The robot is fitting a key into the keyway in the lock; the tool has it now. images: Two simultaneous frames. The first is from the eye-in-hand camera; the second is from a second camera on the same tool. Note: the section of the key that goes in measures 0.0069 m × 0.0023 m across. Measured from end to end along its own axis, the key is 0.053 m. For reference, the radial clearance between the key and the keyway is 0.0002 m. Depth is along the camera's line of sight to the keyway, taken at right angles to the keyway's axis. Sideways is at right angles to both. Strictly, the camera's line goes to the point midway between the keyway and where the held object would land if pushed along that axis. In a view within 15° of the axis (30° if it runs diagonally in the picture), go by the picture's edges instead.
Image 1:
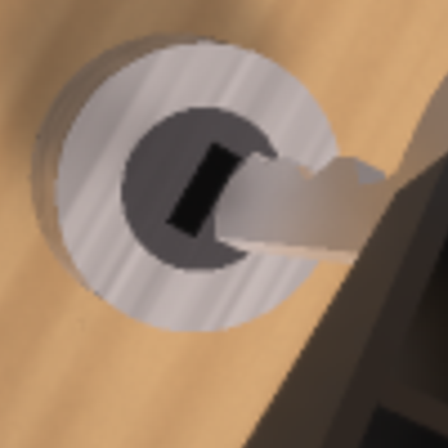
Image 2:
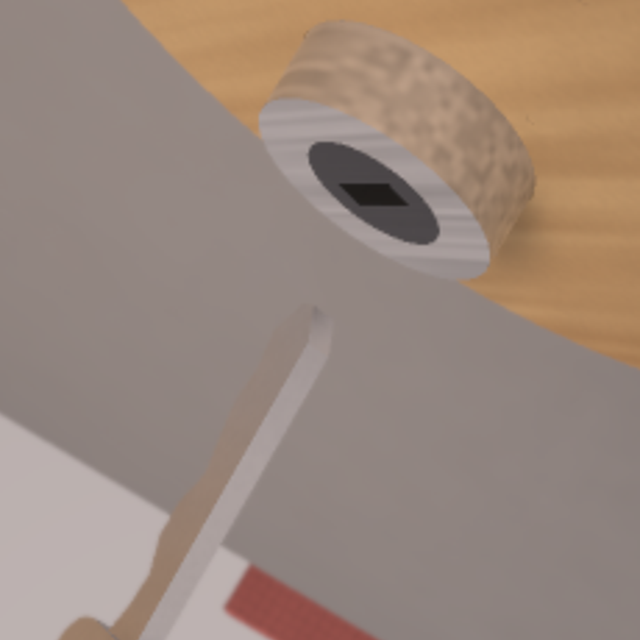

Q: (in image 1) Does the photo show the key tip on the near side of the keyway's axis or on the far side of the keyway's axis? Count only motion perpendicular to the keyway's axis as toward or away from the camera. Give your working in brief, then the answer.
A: Image 1: tip at (236, 200), keyway at (203, 189)
Image 2: tip at (318, 311), keyway at (373, 194)
Let g be the gap along the axis, d the offset away from image 1's camera, and s the offset downward in image 1
s ≈ -0.3 mm
In image 1 it looks 2.4 mm out along the axis: 0.36 g + 0.93 d = 2.4
In image 2 it looks 10.0 mm out along the axis: 0.94 g - 0.15 d - 0.31 s = 10.0
Solving: g = 10.3 mm, d = -1.4 mm
Final answer: near side
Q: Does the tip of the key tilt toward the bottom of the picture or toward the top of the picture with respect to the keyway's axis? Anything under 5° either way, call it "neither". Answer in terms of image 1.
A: down
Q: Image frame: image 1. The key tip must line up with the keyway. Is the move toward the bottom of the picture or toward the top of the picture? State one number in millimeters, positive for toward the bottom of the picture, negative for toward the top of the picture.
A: 0.3
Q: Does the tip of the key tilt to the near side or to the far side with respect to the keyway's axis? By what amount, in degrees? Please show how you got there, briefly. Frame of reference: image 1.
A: If it were straight, the key would be seen about 22° from end-on
It's seen about 18° from end-on
Its rear end leans 22 - 18 = 4° to the near side, so its tip points to the far side
Final answer: far side, 4°
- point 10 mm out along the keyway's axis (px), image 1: (249, 211)
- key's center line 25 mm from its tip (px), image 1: (360, 208)
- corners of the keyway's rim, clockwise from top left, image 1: (212, 140), (242, 157), (195, 239), (165, 222)
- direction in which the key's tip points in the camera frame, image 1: [-0.53, -0.08, 0.85]
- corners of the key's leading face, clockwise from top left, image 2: (303, 302), (314, 305), (334, 320), (323, 317)
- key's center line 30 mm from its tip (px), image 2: (143, 618)
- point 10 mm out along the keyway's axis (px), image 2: (310, 298)
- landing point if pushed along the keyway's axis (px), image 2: (382, 205)
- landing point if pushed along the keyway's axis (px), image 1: (190, 178)
